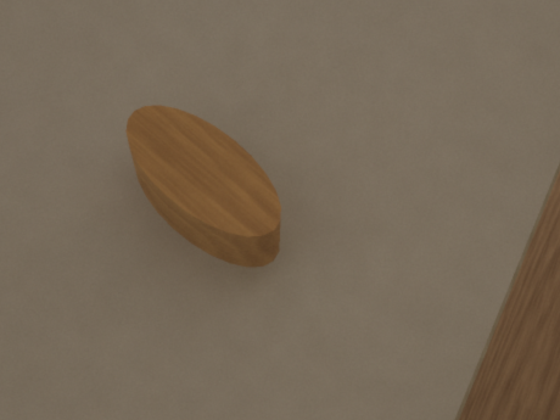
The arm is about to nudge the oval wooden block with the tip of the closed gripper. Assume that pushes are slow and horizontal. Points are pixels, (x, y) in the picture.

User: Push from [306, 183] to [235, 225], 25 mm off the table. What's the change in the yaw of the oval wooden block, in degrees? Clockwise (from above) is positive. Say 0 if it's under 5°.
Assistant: 32

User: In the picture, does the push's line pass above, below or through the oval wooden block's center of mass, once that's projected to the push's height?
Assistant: Below it

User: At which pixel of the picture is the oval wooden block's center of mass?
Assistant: [203, 185]

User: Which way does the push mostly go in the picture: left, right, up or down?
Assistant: left
